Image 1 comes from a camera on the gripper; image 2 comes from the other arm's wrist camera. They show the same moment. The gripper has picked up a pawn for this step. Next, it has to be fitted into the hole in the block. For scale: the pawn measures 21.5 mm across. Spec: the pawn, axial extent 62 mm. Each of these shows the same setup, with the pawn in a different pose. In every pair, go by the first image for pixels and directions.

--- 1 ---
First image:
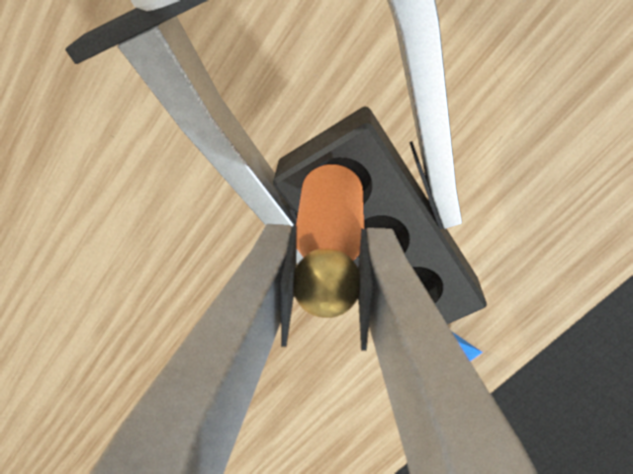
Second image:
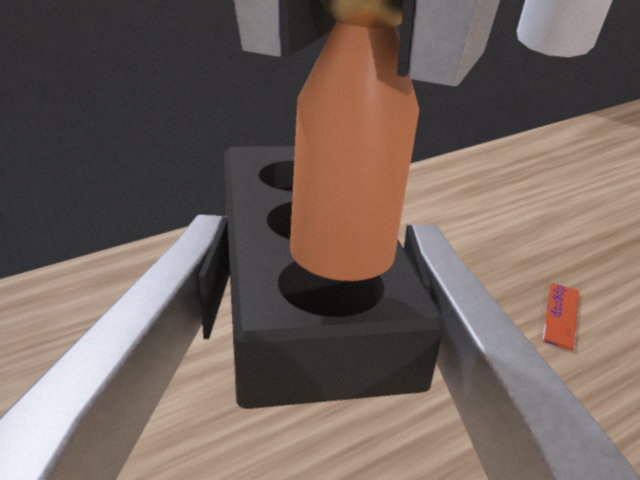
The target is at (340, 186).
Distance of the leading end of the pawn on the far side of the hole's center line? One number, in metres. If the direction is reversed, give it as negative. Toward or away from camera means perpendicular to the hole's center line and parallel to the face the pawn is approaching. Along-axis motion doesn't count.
-0.004

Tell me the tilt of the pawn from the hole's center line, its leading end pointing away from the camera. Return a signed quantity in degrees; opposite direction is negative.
-1

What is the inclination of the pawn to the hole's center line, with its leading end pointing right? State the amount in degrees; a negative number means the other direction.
+1

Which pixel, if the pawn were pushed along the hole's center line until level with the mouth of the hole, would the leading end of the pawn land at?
(332, 177)

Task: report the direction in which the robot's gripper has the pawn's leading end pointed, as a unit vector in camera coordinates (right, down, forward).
[0.05, -0.55, 0.83]

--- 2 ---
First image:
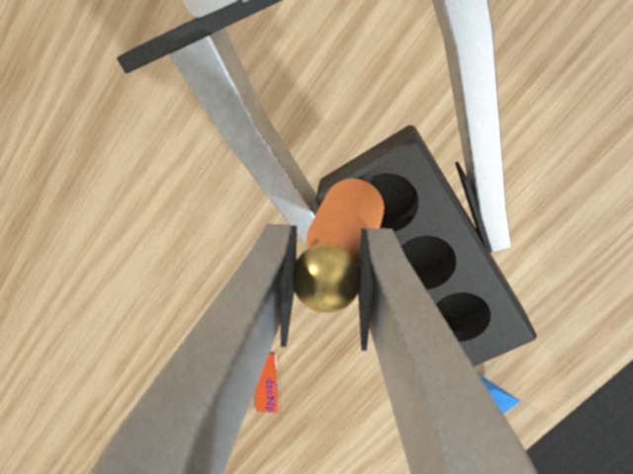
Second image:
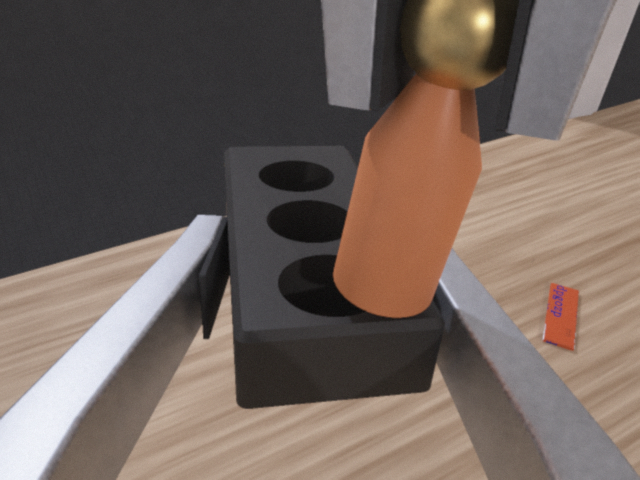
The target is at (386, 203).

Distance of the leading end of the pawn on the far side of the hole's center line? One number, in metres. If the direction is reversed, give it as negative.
-0.001

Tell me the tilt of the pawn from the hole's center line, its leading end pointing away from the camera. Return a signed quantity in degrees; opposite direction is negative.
+1

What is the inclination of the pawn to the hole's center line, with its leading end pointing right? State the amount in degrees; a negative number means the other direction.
+8

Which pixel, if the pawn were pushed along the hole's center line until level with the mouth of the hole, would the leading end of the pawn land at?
(354, 202)

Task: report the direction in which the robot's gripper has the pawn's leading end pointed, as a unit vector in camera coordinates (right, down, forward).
[0.20, -0.42, 0.88]

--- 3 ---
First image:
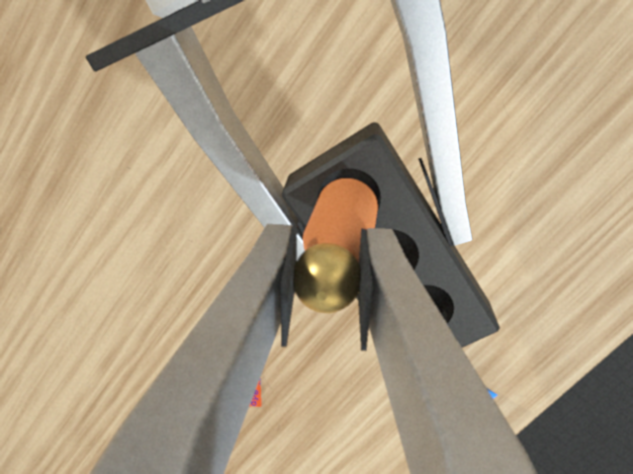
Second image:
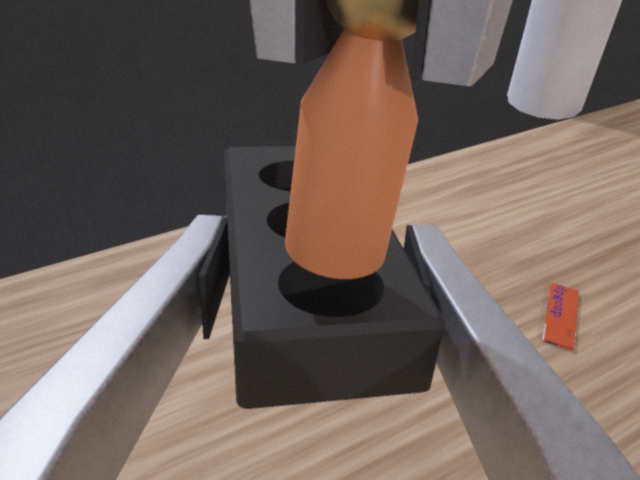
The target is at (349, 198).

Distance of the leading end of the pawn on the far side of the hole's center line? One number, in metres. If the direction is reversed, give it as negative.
-0.001

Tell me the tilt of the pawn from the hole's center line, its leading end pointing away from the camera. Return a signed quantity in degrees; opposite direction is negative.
0

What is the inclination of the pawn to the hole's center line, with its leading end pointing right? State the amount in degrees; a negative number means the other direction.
+5

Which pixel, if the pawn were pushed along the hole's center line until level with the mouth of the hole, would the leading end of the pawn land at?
(348, 196)

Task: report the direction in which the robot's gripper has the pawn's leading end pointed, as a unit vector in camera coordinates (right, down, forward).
[0.16, -0.42, 0.89]

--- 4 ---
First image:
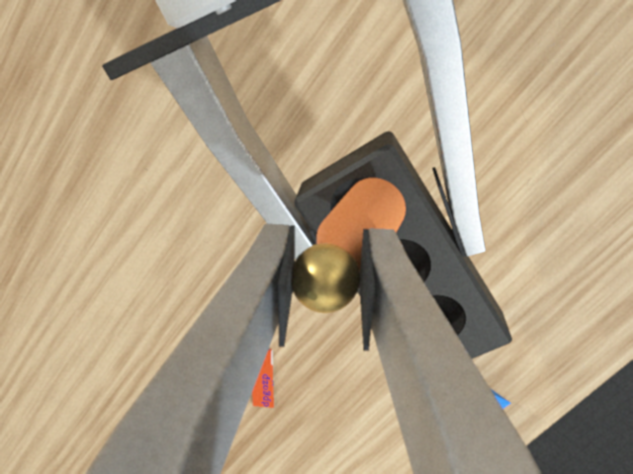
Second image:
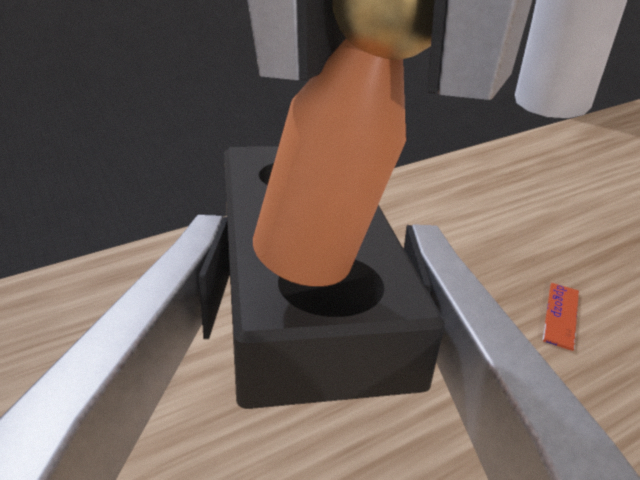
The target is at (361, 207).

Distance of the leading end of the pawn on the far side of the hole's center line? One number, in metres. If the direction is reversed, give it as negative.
-0.005

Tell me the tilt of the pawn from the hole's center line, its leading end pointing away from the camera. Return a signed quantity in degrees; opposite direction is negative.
-1

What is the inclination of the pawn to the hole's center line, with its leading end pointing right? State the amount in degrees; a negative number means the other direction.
+15

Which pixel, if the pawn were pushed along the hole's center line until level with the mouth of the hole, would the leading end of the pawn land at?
(376, 196)

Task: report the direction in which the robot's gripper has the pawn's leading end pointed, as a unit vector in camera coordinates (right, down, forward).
[0.36, -0.42, 0.83]

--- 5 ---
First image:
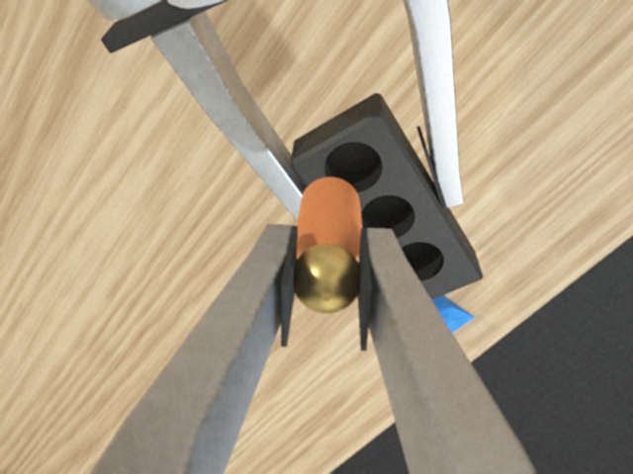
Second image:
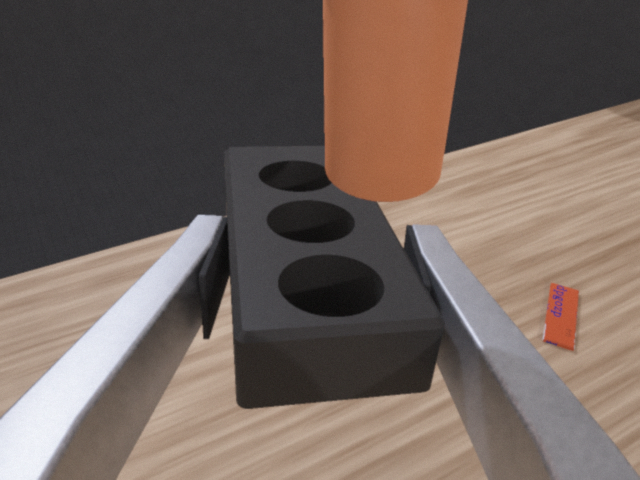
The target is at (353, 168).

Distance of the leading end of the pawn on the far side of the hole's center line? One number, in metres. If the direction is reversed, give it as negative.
-0.002

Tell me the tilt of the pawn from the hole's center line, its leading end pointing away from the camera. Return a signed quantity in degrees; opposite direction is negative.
+11

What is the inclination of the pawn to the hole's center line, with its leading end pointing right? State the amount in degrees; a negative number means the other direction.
0

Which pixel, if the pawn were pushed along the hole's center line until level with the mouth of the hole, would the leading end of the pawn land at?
(331, 164)

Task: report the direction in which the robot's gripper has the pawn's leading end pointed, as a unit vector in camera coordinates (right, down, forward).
[0.04, -0.44, 0.90]
